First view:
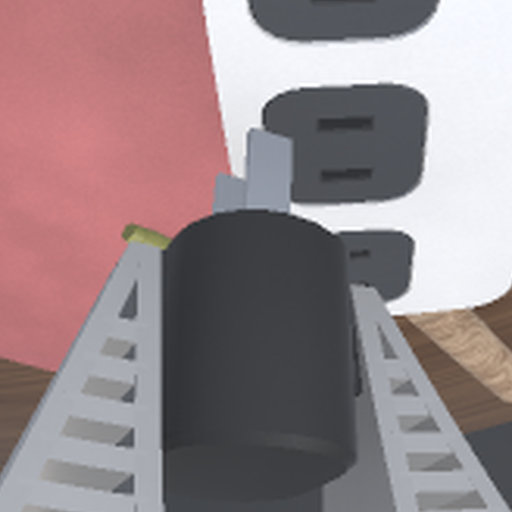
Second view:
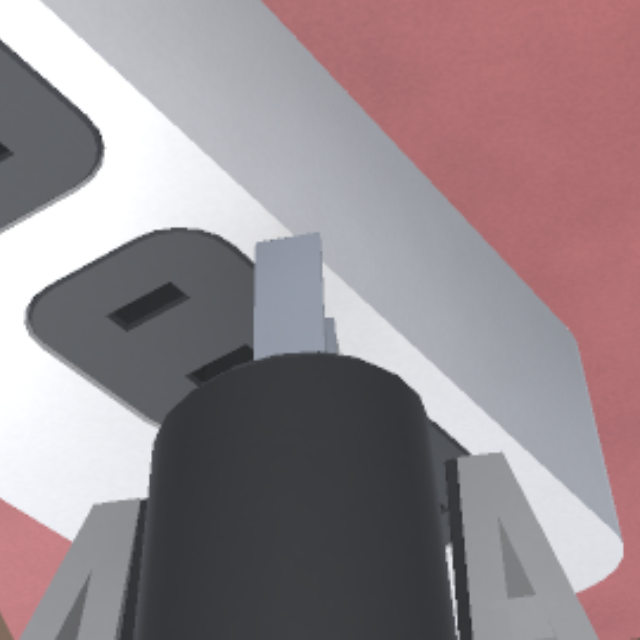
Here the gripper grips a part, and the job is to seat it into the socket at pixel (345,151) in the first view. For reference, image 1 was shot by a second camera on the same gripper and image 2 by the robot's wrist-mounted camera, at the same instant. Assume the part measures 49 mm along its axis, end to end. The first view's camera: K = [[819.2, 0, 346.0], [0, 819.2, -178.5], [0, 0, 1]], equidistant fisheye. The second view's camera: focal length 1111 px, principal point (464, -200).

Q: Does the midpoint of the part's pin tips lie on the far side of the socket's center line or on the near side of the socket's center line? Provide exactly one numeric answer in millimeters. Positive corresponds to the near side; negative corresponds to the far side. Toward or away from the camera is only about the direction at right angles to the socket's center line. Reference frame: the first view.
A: -0.5

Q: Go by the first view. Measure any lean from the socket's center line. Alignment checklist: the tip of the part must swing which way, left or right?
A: left

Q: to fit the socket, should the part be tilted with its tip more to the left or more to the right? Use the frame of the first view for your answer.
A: left

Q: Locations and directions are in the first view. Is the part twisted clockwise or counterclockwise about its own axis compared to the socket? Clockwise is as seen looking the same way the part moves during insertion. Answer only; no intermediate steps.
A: clockwise
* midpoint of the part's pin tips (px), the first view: (252, 157)
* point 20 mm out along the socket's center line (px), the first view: (355, 265)
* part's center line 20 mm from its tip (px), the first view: (246, 272)
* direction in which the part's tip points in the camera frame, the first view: [-0.03, -0.50, 0.87]
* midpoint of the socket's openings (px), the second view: (187, 338)
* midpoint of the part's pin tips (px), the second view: (296, 282)
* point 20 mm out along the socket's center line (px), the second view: (165, 541)
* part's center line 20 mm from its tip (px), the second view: (300, 477)
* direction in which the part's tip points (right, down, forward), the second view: [-0.15, -0.46, 0.88]
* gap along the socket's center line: 0.3 mm
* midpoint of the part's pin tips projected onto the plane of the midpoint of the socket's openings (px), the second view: (296, 279)
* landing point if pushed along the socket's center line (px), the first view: (252, 155)
